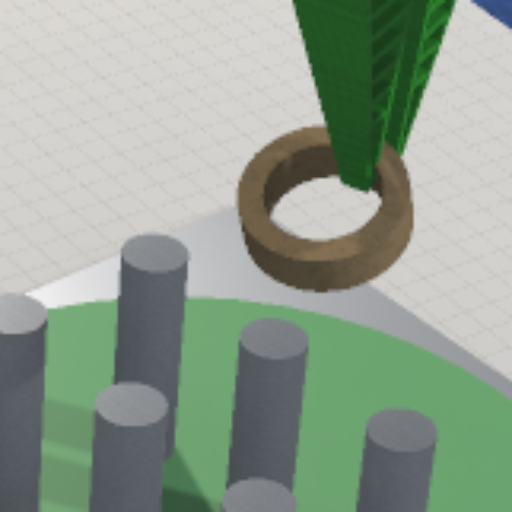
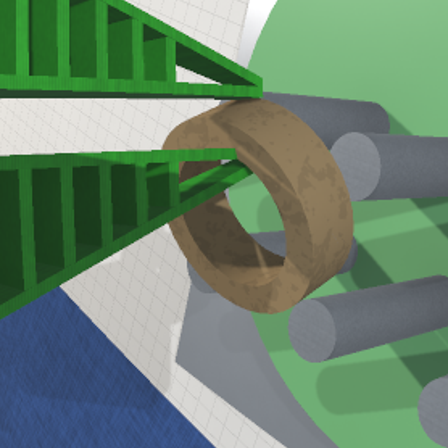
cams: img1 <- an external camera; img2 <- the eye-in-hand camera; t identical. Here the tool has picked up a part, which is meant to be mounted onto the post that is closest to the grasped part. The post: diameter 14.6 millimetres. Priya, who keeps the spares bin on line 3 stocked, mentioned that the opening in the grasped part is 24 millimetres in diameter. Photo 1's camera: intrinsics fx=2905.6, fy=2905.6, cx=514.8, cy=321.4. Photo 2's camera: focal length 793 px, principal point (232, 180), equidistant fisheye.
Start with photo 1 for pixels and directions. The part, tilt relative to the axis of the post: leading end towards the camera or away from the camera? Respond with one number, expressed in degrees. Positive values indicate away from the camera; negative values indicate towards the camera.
+19.2

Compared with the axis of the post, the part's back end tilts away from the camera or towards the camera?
towards

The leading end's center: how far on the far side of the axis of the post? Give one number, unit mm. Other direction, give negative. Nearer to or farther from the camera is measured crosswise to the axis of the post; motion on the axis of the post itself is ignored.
-9.4

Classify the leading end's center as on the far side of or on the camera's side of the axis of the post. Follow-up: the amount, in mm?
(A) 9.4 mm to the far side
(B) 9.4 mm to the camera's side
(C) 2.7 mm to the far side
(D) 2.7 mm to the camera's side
B

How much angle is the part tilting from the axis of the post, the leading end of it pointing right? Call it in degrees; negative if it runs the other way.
+9.7

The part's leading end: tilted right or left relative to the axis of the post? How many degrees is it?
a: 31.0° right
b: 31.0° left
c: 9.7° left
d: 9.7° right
d

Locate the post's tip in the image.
(274, 338)

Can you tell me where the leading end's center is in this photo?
(328, 223)

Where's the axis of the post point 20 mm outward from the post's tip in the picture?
(282, 260)

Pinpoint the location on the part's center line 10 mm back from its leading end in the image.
(323, 192)

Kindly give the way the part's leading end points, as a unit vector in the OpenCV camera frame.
[0.05, 0.58, 0.81]

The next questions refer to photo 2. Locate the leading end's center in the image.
(272, 194)

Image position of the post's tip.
(353, 166)

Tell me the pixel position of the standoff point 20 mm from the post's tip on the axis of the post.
(288, 166)

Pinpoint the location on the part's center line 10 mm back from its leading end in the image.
(230, 218)

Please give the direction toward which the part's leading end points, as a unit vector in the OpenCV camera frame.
[0.69, -0.38, 0.61]

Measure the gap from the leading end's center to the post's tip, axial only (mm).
36.3 mm

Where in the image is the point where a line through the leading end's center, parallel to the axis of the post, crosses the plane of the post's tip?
(398, 189)

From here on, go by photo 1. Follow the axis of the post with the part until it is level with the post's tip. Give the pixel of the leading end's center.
(312, 369)

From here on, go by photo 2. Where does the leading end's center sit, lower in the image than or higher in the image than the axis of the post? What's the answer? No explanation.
lower
